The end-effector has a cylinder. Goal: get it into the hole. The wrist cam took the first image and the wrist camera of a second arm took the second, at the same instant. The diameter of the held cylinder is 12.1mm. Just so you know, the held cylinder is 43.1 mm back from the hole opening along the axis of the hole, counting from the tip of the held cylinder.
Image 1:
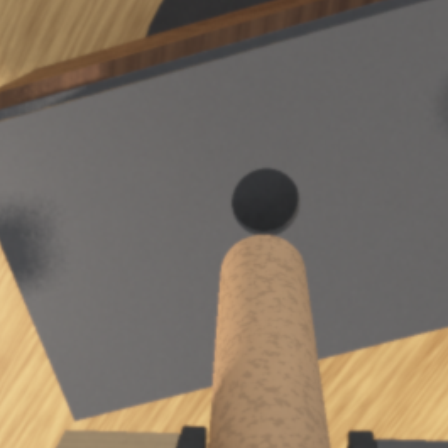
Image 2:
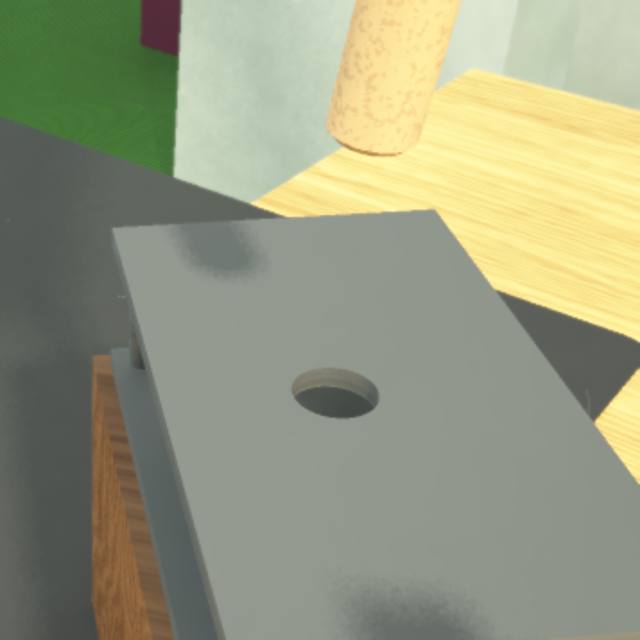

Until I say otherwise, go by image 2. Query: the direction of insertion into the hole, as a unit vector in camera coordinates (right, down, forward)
[0.01, 0.79, 0.61]
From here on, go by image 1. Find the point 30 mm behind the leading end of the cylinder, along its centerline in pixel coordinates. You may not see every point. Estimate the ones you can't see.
(266, 384)
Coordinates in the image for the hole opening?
(266, 203)
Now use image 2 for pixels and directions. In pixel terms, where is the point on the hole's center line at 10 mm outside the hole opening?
(343, 338)
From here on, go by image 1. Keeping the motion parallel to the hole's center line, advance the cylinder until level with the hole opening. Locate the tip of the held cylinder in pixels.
(249, 198)
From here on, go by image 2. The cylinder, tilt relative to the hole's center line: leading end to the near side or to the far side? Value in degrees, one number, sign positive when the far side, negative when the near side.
2
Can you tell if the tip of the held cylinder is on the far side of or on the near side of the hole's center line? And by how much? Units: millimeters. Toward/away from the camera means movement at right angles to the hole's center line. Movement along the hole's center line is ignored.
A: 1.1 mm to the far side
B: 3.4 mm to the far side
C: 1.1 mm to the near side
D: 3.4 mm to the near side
D
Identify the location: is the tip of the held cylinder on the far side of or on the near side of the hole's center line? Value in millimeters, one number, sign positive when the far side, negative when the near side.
-3.4
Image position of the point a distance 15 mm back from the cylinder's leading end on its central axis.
(400, 27)
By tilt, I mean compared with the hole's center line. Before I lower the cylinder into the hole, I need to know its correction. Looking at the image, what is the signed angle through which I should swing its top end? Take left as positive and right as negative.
6°
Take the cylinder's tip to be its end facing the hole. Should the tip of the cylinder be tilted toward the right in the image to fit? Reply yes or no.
yes
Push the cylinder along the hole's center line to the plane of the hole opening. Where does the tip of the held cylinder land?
(329, 404)
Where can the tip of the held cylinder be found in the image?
(369, 138)
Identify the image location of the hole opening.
(335, 392)
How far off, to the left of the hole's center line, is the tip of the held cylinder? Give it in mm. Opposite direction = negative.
0.6
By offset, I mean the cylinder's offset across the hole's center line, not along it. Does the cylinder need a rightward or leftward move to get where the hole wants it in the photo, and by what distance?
Rightward, 0.6 mm
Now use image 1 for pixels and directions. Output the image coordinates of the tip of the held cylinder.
(263, 271)
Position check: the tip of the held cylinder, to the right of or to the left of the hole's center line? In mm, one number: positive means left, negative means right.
3.3
